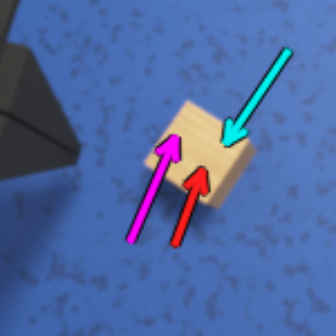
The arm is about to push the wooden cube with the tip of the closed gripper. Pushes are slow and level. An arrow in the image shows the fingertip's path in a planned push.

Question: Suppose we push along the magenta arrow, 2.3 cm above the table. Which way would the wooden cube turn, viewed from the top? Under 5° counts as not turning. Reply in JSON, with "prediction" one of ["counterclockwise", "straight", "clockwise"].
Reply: {"prediction": "clockwise"}
